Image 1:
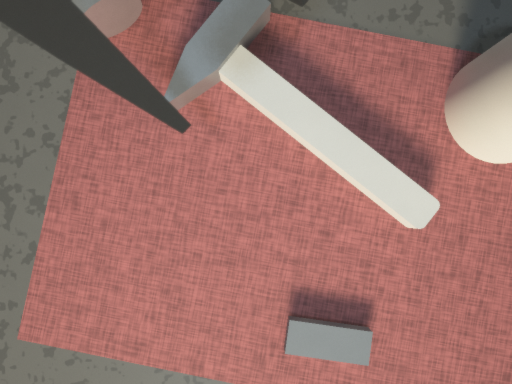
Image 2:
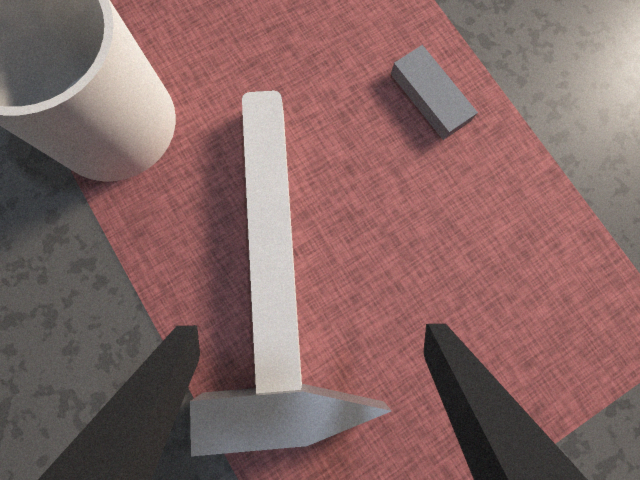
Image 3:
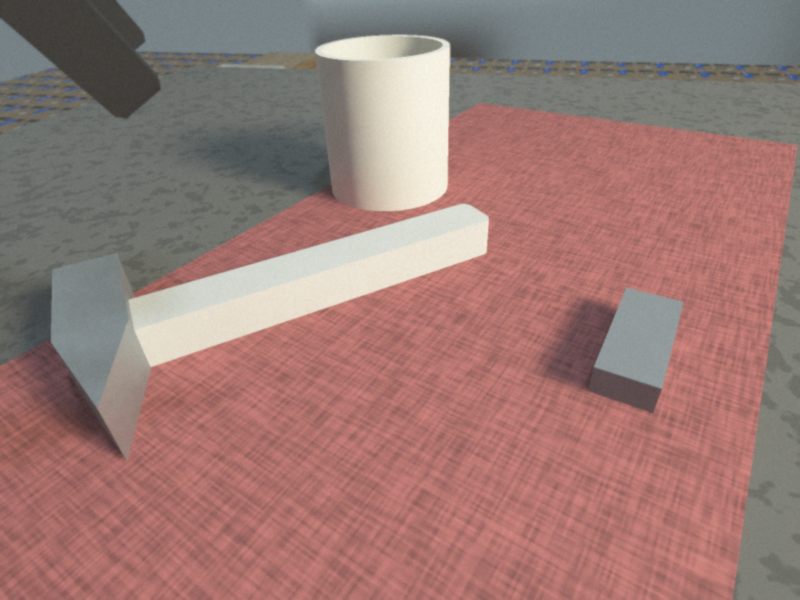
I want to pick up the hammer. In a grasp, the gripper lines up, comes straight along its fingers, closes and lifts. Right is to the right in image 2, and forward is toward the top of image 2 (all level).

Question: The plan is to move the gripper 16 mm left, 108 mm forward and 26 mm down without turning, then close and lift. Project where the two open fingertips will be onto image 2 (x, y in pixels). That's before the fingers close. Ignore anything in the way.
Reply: [189, 56] and [355, 57]

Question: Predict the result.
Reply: The fingers miss it, and close on air.
